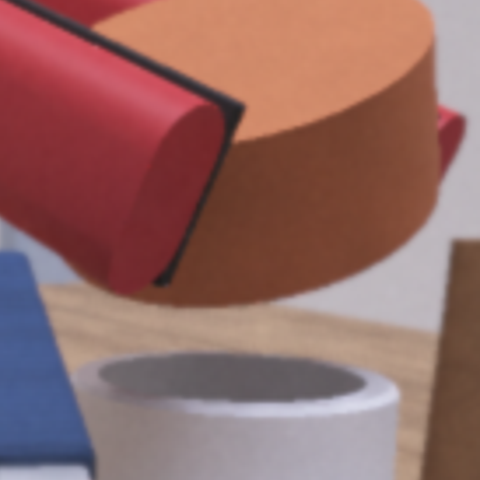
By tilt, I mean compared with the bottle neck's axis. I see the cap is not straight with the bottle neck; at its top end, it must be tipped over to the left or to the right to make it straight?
It must be tipped to the right.
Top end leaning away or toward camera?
toward
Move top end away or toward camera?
away
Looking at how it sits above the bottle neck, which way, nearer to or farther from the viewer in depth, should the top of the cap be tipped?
Away from the viewer
